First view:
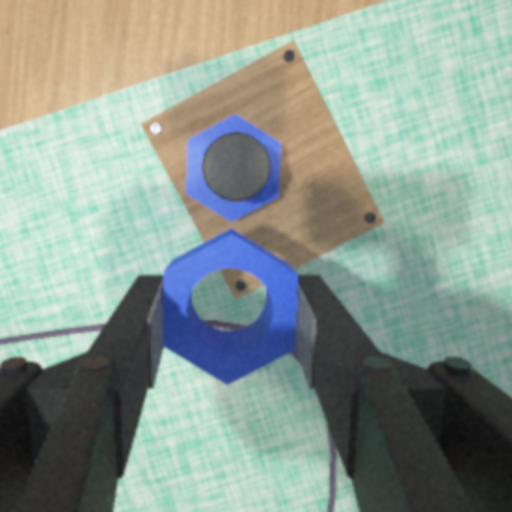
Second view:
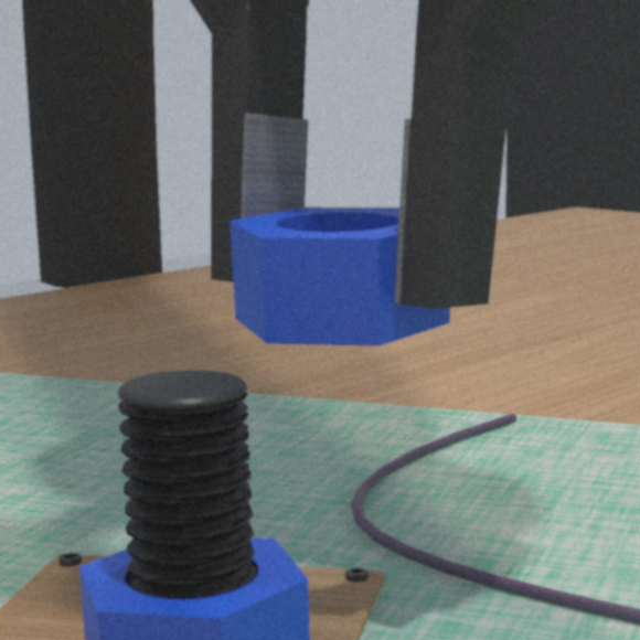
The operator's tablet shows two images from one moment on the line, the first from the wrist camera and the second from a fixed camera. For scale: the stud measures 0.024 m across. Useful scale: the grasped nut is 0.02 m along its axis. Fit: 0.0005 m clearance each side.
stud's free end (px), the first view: [236, 166]
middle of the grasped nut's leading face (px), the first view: [229, 294]
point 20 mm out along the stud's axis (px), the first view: [239, 165]
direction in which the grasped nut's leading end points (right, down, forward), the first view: [0.01, -0.07, 1.00]
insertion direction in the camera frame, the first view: [0.00, -0.10, 0.99]
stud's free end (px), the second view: [182, 384]
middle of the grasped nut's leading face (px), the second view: [341, 321]
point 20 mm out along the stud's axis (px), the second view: [176, 274]
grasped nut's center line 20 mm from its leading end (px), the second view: [338, 223]
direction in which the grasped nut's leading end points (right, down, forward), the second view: [0.02, 0.96, 0.29]
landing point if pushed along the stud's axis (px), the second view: [341, 344]
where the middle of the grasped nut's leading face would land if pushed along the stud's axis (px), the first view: [228, 290]
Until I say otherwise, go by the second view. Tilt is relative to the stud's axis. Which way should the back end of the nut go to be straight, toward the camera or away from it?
Away from the camera, by 2°.
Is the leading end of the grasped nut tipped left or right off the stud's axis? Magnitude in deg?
right, 1 degree
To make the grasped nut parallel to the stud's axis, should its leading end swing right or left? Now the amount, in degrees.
left, 1 degree
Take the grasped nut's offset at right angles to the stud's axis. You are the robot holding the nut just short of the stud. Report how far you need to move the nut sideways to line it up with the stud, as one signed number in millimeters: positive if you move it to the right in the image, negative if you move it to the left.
-30.6 mm
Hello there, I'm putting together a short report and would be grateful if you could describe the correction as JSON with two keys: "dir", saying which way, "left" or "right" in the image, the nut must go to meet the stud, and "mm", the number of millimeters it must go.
{"dir": "left", "mm": 30.6}
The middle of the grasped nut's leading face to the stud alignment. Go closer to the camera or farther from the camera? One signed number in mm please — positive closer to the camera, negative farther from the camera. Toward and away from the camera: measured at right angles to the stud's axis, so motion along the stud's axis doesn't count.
+29.3
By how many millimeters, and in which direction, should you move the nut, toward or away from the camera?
29.3 mm toward the camera
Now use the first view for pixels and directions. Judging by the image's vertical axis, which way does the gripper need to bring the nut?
Up
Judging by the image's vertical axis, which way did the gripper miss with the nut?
Down
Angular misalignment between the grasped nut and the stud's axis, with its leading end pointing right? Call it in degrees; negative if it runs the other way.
+1
